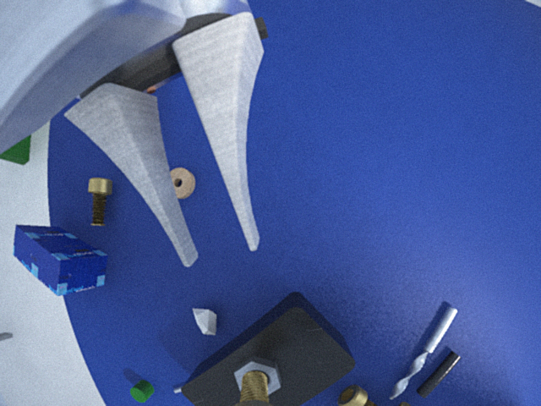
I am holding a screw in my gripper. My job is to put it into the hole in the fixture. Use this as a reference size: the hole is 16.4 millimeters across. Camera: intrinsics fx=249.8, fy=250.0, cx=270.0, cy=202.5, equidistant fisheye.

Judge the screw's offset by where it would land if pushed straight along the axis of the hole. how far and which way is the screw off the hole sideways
2.0 mm left
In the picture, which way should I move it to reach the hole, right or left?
right
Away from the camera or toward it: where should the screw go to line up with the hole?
Away from it
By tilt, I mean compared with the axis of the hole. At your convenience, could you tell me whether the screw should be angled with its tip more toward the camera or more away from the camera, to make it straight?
Away
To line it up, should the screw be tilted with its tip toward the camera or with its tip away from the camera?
Tilt it 5° with its tip away from the camera.
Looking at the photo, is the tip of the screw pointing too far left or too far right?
It's pointing too far left.
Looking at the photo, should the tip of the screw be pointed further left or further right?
It should be pointed further right.
